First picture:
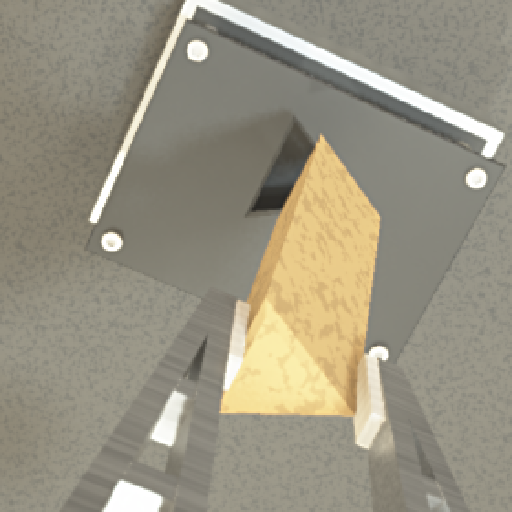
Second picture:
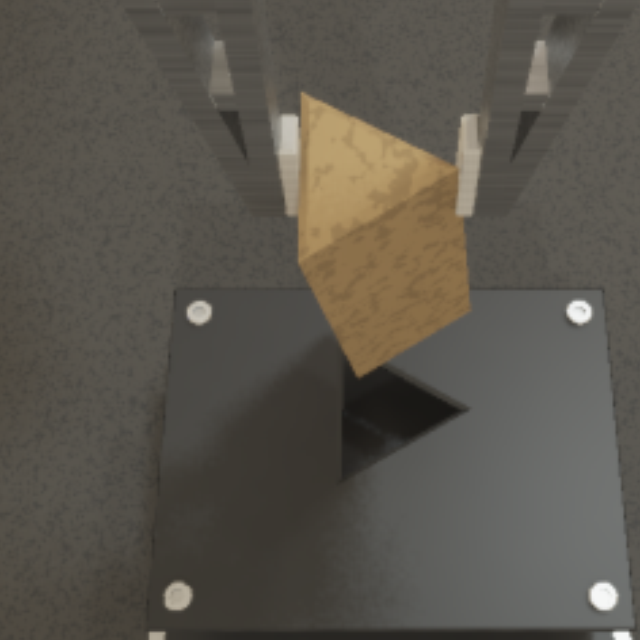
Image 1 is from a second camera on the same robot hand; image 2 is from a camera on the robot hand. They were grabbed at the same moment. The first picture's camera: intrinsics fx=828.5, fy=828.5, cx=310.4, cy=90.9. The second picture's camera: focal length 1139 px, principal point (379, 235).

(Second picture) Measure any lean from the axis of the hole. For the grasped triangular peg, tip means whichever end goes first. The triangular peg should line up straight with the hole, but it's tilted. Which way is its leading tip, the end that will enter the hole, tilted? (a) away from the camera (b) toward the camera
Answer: a

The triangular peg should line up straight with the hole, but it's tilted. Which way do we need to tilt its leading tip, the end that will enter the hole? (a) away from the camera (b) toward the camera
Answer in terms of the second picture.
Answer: b

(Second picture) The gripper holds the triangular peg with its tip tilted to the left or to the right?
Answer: The tip is tilted to the right.

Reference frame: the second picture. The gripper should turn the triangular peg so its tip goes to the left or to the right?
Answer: So the tip goes to the left.

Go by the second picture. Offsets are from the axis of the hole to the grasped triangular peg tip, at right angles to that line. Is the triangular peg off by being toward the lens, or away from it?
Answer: Away from the lens, 9.0 mm.

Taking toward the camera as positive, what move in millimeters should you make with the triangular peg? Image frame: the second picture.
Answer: 9.0 mm

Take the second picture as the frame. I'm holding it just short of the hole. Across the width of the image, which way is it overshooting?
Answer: To the right.

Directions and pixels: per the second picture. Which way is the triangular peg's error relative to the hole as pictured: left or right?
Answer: Right

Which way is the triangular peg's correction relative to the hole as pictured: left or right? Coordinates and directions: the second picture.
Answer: Left
